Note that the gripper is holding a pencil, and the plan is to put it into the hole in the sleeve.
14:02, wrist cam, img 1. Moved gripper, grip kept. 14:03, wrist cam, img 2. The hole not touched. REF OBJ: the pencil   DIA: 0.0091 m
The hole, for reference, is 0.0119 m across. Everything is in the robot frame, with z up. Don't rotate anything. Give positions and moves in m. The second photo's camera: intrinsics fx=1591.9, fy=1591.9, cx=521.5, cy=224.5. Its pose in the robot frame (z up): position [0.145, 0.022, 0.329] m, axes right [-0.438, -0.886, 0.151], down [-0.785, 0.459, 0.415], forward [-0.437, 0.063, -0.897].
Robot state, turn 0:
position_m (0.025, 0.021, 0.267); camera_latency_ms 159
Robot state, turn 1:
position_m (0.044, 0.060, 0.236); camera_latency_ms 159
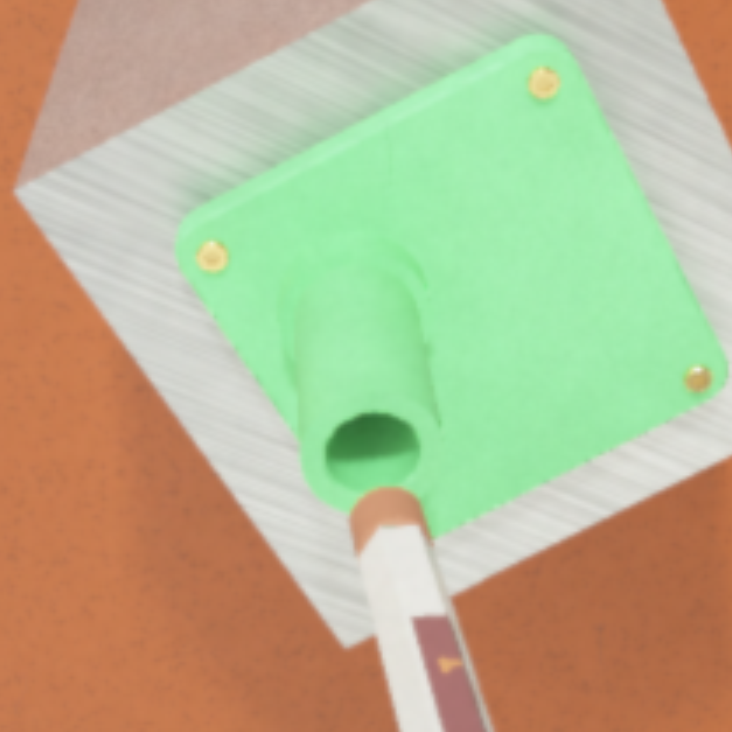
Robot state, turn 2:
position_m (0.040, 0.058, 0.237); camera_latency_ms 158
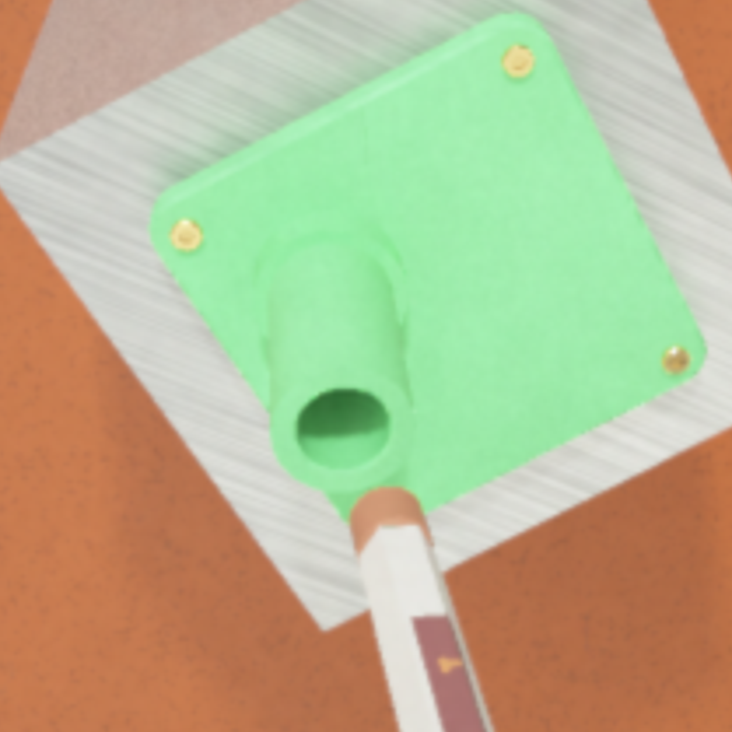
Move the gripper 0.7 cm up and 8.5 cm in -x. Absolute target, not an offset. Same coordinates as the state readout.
(-0.045, 0.058, 0.244)

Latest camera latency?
158 ms

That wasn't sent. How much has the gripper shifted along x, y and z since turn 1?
(-0.004, -0.002, 0.001)
